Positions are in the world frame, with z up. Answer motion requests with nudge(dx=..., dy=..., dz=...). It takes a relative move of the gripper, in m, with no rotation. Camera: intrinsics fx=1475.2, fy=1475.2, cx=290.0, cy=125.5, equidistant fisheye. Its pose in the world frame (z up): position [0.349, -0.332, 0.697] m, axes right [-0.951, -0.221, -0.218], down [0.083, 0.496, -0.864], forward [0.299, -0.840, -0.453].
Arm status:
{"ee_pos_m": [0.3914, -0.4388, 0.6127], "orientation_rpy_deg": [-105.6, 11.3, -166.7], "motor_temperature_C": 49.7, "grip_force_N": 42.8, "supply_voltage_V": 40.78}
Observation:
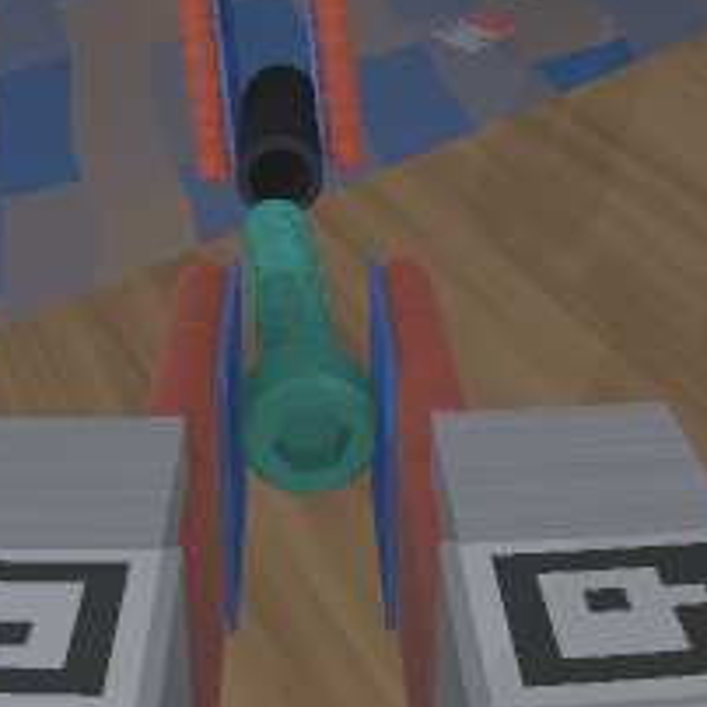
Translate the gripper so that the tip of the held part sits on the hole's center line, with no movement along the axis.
nudge(dx=0.0006, dy=0.0008, dz=-0.0041)
